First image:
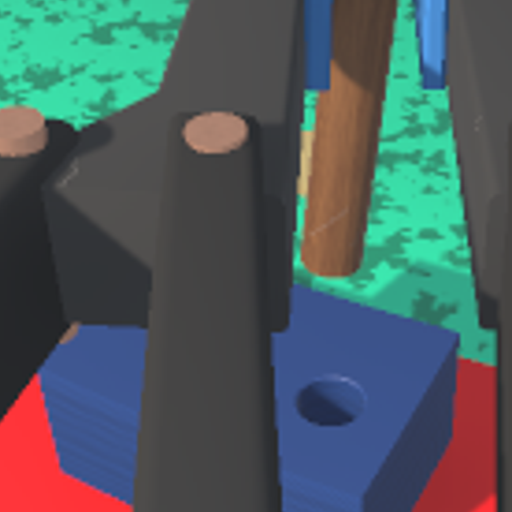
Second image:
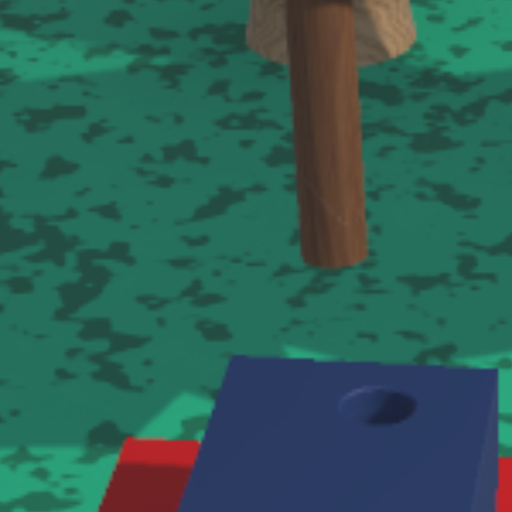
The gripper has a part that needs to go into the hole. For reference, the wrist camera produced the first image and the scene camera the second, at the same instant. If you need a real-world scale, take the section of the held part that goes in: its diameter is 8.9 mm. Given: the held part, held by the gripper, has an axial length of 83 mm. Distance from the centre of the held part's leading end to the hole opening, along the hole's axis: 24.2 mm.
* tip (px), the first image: (331,258)
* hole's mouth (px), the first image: (330,400)
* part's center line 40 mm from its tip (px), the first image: (361,14)
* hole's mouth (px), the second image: (377,405)
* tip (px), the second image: (334,255)
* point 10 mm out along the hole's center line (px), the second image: (376,342)
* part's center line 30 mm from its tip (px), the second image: (321,39)
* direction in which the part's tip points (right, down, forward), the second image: [0.03, 0.89, 0.45]
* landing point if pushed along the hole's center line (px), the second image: (338,411)
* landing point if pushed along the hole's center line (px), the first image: (332,375)

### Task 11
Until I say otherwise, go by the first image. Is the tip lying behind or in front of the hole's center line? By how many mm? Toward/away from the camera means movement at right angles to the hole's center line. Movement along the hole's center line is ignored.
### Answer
behind, 5.7 mm

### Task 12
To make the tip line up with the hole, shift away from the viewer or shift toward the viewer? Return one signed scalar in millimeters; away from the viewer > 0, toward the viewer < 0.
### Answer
-5.7

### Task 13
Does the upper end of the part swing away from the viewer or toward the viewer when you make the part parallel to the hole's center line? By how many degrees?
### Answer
0 degrees

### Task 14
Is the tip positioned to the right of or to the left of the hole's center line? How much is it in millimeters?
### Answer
right, 0.4 mm

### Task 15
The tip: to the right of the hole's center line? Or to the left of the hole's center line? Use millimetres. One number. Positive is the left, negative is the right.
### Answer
-0.4

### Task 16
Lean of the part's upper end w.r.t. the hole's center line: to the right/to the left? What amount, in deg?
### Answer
right, 6 degrees

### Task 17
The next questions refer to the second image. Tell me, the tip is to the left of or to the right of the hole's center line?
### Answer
left

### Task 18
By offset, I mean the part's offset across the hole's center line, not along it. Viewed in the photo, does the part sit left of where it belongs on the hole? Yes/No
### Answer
Yes
